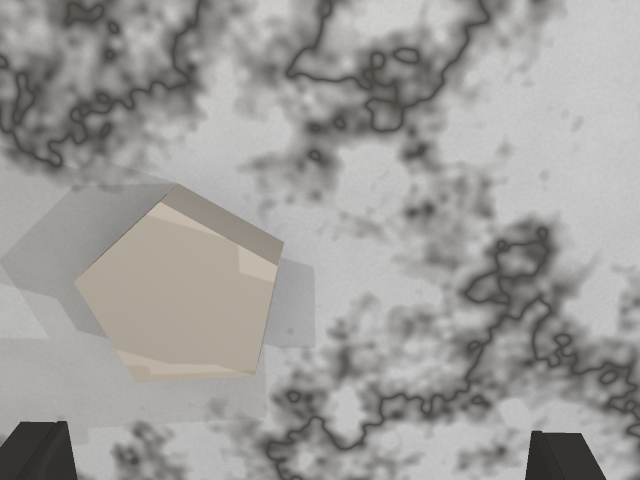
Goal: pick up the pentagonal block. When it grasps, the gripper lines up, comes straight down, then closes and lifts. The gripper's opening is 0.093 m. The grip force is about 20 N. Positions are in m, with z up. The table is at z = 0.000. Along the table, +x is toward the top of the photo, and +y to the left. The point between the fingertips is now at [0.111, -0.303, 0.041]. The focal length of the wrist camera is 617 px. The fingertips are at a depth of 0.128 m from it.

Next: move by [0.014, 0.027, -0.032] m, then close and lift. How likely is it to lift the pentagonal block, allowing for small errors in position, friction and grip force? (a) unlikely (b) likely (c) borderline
b

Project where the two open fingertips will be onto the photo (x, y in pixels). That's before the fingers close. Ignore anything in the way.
[14, 331] and [383, 336]

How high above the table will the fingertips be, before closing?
0.010 m
